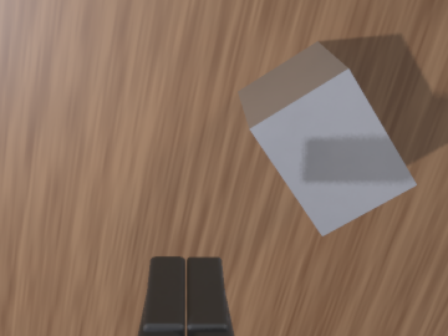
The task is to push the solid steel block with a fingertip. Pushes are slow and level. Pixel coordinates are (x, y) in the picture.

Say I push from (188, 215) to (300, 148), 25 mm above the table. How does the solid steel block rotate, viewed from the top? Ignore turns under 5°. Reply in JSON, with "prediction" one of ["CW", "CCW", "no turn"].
{"prediction": "no turn"}
